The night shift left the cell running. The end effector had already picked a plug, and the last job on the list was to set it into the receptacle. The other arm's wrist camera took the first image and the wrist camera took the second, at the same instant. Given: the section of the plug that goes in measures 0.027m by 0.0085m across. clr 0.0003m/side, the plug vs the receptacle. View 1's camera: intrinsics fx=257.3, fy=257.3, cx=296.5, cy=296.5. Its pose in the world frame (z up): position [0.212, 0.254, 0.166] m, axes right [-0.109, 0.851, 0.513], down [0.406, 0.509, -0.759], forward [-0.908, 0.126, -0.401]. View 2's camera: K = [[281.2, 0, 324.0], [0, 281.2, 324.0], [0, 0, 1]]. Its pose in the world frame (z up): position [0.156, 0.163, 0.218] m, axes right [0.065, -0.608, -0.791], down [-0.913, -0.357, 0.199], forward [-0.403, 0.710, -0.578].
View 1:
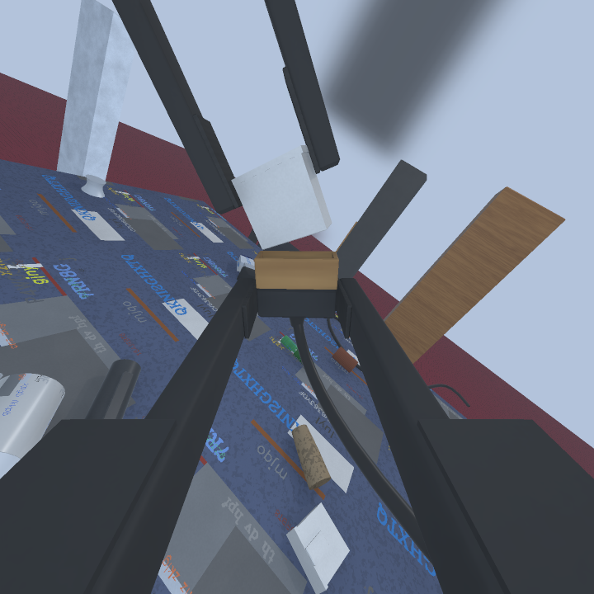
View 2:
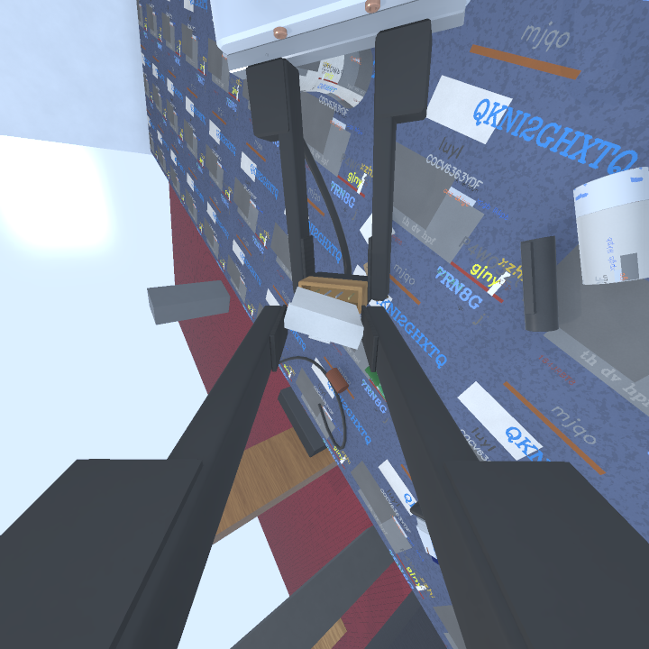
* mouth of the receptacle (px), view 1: (296, 254)
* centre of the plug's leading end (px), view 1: (296, 237)
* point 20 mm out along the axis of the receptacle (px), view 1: (296, 199)
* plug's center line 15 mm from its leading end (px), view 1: (281, 197)
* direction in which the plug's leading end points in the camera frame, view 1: [0.36, 0.85, 0.38]
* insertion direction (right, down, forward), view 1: [0.00, 0.91, 0.41]
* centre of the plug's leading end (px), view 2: (324, 304)
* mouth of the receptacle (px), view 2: (328, 297)
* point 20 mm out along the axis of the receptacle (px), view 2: (311, 311)
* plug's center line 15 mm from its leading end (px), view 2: (324, 316)
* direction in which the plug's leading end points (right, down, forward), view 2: [0.00, -0.37, 0.93]
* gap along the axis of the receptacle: 6.4 mm
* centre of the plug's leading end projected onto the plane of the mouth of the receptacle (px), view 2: (329, 300)
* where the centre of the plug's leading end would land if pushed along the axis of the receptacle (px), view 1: (296, 253)
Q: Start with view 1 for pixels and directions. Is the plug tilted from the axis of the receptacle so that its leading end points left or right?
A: right
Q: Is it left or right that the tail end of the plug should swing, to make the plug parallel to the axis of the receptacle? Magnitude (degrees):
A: 21 degrees right
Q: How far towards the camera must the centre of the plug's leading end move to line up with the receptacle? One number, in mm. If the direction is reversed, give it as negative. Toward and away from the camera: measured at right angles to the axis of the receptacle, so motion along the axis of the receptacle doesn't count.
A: +1.4
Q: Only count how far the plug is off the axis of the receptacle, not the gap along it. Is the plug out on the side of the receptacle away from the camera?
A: Yes
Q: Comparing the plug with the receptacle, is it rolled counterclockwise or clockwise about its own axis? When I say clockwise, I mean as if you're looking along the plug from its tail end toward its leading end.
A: clockwise
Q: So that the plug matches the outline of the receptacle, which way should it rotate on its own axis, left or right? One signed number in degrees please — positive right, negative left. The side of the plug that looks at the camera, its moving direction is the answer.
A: +18
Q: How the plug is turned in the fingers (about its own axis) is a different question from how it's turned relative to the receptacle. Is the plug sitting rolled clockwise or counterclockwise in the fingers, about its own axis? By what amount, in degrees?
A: 18 degrees clockwise
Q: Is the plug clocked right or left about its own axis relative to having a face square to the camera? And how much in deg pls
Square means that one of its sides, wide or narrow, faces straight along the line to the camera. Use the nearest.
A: 24 degrees left
